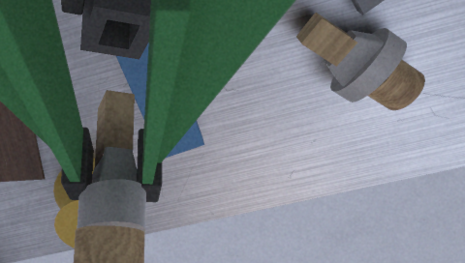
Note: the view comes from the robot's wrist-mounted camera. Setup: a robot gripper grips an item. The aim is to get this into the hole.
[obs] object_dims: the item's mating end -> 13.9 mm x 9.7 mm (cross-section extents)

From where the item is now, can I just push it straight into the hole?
Yes. It's lined up and straight, so guide it straight in.
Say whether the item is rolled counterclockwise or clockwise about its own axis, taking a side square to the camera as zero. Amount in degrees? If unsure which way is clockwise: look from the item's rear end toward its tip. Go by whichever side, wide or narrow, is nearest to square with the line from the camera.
Clockwise, 12°
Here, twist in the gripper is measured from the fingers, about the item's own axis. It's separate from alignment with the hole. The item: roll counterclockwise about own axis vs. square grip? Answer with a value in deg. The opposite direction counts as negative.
-15
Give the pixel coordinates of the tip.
(115, 100)
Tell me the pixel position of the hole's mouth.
(118, 35)
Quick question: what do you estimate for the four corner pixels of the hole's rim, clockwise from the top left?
(107, 19), (140, 25), (128, 49), (98, 44)
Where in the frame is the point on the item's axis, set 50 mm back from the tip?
(109, 245)
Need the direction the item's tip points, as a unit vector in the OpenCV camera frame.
[0.04, -0.97, 0.25]
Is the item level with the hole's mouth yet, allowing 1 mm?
No
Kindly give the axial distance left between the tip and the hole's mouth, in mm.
25.1 mm
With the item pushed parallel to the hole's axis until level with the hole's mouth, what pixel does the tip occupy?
(118, 35)
